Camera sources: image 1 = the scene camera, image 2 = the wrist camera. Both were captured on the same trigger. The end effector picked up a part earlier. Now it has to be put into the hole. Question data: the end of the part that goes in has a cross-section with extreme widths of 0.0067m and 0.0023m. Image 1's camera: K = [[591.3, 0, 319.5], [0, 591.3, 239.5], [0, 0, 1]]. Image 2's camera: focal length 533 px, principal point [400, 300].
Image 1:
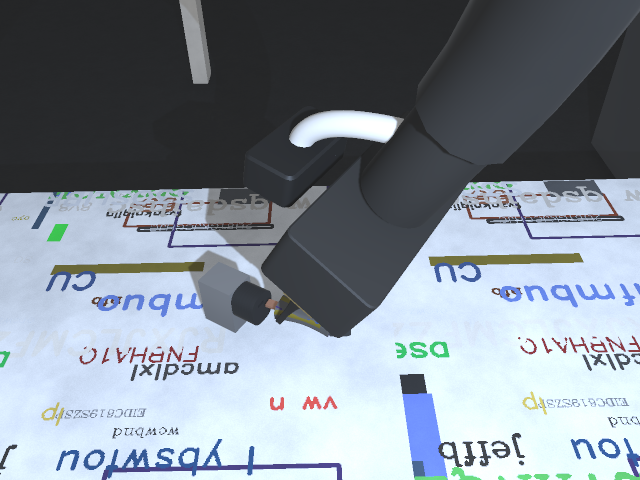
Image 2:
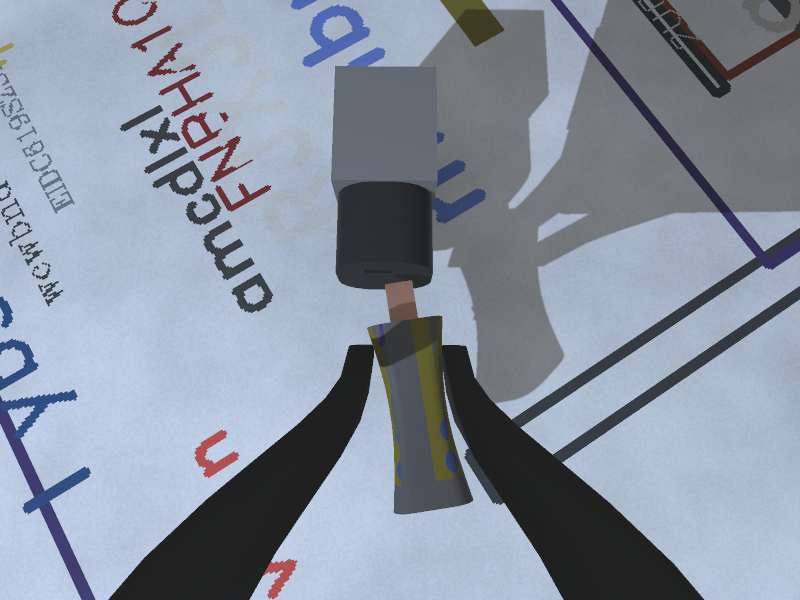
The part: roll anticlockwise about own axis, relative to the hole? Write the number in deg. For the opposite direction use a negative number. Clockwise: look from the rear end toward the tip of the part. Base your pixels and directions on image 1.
+1.1
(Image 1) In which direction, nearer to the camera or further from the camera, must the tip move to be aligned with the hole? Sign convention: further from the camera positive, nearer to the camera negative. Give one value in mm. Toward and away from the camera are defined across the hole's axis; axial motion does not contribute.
-4
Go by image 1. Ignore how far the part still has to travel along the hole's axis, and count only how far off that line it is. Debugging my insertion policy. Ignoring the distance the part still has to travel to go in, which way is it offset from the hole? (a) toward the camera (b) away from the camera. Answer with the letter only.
b
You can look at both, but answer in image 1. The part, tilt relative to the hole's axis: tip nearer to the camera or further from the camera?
Nearer
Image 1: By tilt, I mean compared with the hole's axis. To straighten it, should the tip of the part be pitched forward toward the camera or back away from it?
The tip should be pitched back away from the camera.
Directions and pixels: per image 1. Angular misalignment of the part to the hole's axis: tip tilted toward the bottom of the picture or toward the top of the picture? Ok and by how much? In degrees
5.7 degrees down
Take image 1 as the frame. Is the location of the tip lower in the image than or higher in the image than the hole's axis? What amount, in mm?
3 mm higher
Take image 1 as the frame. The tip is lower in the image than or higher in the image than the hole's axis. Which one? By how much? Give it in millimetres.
3 mm higher
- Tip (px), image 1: [267, 302]
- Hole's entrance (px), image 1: [260, 304]
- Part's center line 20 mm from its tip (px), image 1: [291, 310]
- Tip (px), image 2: [398, 283]
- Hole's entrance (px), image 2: [378, 271]
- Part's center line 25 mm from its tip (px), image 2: [414, 384]
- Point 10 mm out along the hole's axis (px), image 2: [377, 311]
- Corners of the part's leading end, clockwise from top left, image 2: [384, 284], [411, 280], [411, 281], [385, 286]
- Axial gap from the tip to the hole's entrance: 2 mm
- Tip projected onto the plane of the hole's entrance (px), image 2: [398, 273]
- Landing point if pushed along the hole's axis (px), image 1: [264, 301]
